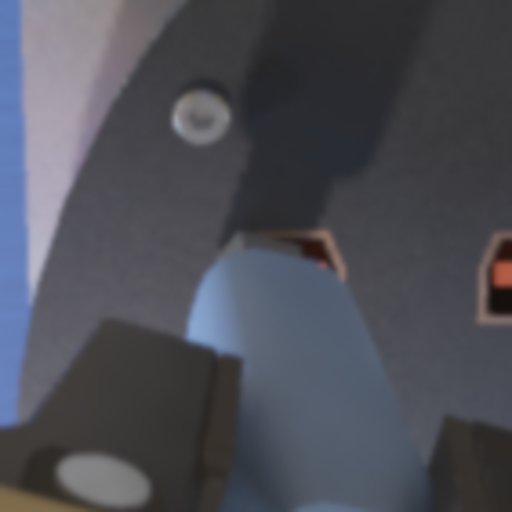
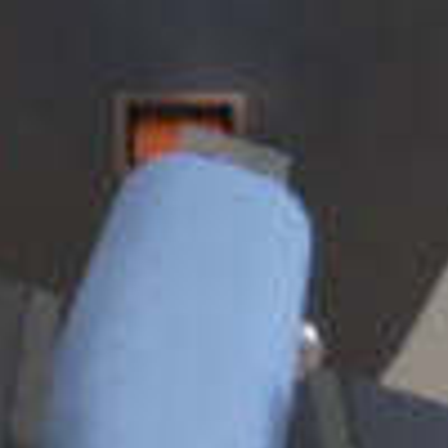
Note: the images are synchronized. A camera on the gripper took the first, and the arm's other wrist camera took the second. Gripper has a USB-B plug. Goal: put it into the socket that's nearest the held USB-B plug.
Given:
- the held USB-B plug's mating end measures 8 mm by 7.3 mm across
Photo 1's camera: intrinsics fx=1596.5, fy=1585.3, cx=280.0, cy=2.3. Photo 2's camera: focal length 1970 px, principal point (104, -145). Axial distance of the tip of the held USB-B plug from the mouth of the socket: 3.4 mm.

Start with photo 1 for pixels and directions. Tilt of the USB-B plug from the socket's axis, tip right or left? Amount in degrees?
7° left
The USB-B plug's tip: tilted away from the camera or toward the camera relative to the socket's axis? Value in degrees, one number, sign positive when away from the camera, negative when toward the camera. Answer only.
1
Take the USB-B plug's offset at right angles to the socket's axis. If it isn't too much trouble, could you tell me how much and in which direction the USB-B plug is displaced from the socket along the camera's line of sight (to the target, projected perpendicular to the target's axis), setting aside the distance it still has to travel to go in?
1.2 mm toward the camera
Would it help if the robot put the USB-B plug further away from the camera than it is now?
Yes
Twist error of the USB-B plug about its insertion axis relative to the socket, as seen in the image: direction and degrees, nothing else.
clockwise 16°
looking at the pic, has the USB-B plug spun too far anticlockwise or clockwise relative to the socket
clockwise
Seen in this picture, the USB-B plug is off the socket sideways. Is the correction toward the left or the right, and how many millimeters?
Toward the right, 3.2 mm
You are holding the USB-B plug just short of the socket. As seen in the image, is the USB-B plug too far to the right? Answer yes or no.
No
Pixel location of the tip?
(257, 274)
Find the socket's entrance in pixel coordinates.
(292, 276)
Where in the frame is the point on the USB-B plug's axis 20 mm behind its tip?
(280, 357)
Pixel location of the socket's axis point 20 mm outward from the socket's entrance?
(288, 360)
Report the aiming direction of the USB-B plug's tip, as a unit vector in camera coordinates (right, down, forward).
[-0.10, -0.16, 0.98]
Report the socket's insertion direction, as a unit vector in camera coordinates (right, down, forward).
[0.02, -0.17, 0.98]
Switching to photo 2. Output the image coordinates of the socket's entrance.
(180, 150)
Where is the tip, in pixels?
(222, 183)
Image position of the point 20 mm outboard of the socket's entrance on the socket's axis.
(184, 248)
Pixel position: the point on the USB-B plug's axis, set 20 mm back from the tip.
(194, 291)
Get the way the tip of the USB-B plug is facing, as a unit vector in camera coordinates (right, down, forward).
[0.15, -0.18, 0.97]
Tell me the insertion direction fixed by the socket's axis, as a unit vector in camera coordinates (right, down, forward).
[0.02, -0.17, 0.98]
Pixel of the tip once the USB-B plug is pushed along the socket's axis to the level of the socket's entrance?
(221, 168)
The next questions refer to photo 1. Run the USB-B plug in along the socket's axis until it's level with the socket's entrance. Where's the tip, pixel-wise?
(259, 261)
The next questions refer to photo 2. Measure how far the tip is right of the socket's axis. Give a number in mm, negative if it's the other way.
3.0
